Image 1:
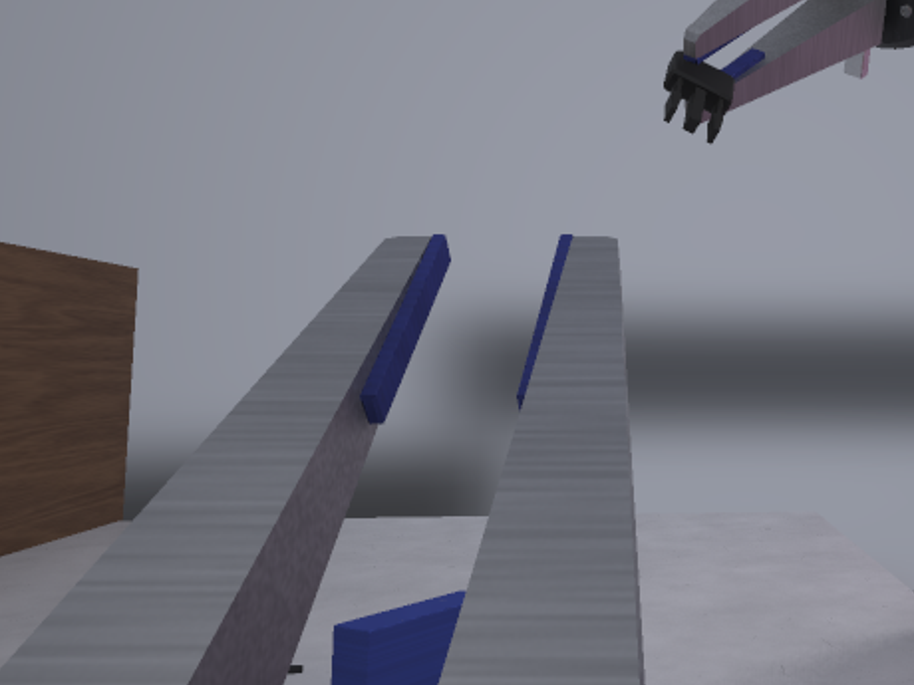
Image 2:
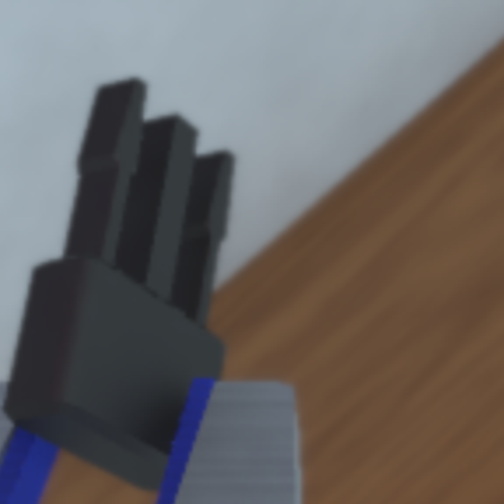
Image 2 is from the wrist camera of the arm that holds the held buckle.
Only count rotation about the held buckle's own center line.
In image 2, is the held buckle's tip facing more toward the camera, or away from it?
away

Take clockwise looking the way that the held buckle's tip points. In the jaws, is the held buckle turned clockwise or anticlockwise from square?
anticlockwise

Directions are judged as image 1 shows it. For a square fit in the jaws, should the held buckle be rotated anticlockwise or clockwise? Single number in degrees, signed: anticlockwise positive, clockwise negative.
27

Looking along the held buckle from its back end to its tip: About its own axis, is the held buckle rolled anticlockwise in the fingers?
yes

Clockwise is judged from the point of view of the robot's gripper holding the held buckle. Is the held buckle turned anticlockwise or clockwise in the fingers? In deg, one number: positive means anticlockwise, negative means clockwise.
27
